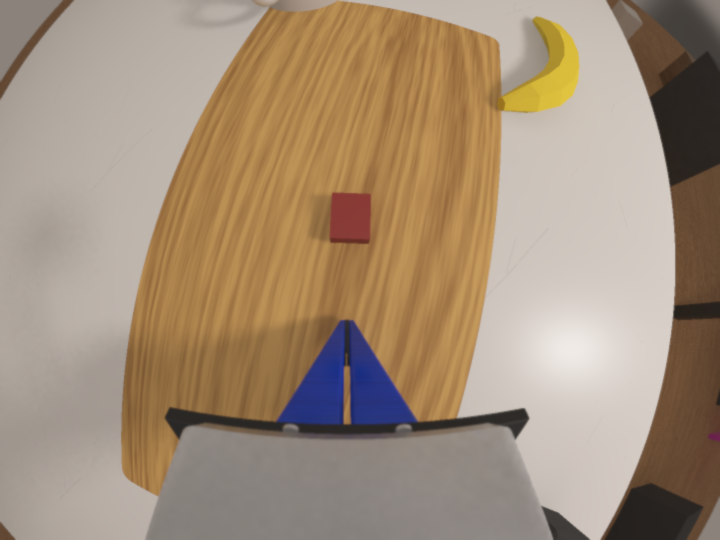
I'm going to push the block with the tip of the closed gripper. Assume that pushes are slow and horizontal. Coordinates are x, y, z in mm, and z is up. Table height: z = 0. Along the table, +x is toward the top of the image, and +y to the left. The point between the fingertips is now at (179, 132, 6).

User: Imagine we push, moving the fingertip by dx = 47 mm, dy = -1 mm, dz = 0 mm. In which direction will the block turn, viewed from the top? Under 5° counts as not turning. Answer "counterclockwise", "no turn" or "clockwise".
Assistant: no turn
